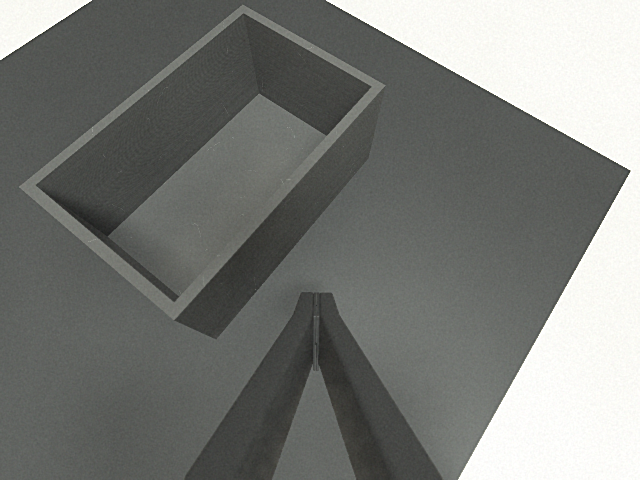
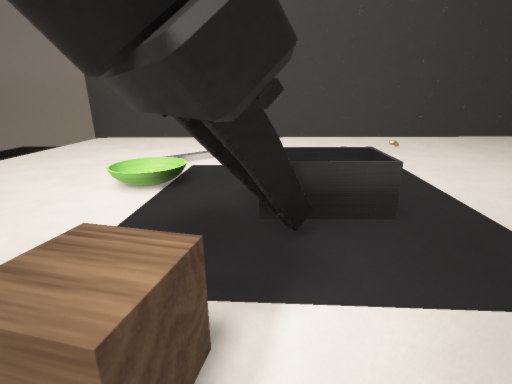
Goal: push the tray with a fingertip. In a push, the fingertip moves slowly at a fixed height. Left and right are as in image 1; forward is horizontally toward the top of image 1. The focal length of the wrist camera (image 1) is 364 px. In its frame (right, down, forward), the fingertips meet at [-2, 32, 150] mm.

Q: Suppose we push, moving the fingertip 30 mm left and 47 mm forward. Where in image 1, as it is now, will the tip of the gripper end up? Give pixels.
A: [251, 214]

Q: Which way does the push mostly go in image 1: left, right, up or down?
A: up

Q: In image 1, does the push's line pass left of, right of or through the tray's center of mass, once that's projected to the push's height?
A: Through it

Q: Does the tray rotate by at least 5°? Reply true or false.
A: false

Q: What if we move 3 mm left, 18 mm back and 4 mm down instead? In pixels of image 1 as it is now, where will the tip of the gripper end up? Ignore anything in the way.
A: [308, 364]

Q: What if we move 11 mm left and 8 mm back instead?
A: [288, 336]

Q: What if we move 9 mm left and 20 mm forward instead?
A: [296, 271]

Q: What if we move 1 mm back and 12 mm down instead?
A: [316, 325]

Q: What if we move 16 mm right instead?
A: [354, 317]
